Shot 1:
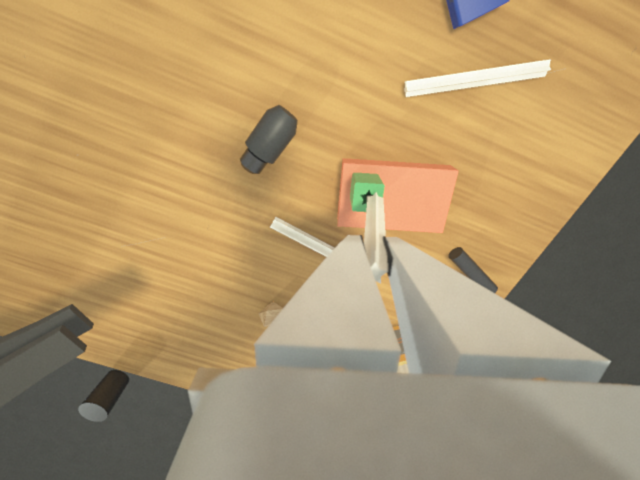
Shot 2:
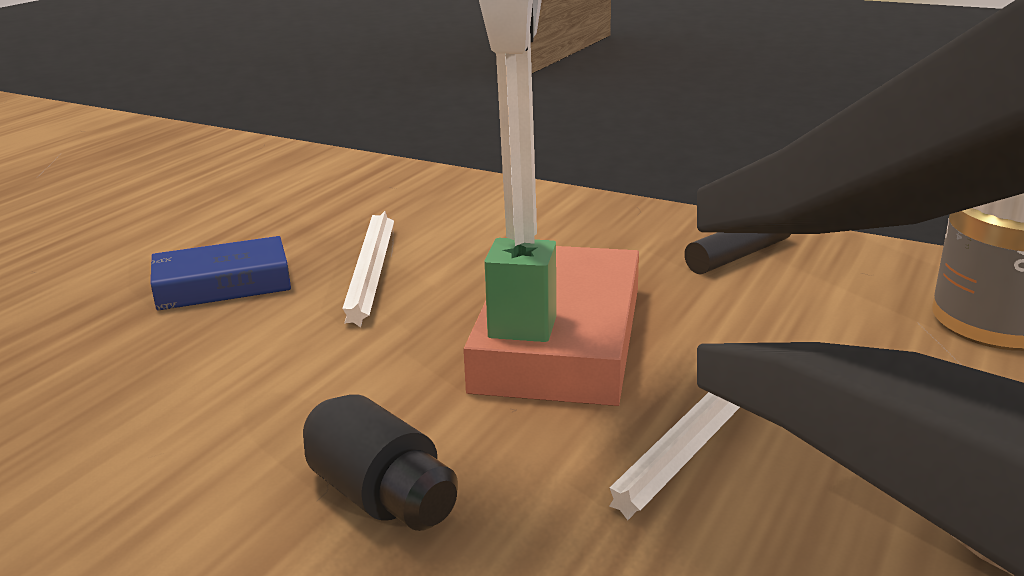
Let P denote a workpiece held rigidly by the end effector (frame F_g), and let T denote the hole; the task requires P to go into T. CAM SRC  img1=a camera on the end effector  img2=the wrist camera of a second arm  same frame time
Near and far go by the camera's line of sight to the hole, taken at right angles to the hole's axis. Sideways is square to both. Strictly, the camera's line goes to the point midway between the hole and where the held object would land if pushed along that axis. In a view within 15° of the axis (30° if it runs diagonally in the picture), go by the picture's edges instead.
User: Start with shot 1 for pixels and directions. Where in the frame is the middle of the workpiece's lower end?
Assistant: (375, 199)

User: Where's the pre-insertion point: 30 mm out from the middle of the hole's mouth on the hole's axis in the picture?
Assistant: (374, 217)

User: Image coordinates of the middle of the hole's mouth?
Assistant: (368, 198)

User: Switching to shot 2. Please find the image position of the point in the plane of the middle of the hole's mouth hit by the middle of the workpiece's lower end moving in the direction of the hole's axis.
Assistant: (522, 245)

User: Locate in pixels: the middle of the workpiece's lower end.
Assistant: (522, 238)

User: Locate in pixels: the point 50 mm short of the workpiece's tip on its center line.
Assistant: (515, 73)

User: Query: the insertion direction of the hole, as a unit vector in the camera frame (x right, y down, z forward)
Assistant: [0.03, 0.90, 0.44]

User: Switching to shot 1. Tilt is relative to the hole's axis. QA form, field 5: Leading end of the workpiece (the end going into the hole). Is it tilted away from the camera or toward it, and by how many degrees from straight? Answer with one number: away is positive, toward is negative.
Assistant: 3°

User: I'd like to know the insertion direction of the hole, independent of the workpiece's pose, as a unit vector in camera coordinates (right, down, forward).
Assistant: [0.03, -0.43, 0.90]

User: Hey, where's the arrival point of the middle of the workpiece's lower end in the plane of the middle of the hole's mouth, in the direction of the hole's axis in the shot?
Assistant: (374, 198)

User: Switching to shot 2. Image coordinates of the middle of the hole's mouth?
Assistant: (520, 251)

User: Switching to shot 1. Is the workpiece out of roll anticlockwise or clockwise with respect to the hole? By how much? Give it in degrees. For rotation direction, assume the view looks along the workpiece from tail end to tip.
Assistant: anticlockwise, 1 degree

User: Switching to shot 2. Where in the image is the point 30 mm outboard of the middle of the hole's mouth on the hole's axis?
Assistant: (518, 150)

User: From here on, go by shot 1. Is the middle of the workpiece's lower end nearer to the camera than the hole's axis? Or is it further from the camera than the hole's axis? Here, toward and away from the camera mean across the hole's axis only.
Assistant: further

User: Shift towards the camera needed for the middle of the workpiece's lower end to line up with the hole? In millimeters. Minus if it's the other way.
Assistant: 1.6

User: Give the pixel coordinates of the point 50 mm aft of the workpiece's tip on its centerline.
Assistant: (374, 235)

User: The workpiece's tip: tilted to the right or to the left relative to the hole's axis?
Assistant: right

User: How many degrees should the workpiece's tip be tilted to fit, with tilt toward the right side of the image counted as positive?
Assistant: -7°

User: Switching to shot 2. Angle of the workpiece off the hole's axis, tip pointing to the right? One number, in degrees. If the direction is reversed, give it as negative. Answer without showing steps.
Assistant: 1
